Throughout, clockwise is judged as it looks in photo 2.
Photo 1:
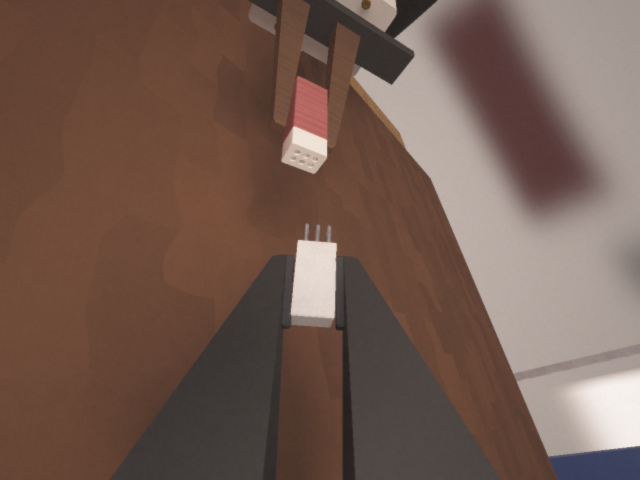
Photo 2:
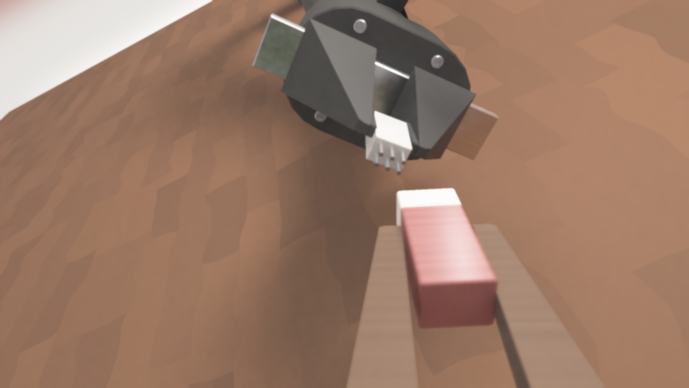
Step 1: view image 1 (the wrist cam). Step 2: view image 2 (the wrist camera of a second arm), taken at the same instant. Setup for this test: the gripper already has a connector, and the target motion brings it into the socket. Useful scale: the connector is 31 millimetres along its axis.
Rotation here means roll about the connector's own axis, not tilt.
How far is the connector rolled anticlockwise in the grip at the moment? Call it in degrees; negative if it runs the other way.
2.9

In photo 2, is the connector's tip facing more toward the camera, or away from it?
toward

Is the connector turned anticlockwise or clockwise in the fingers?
anticlockwise
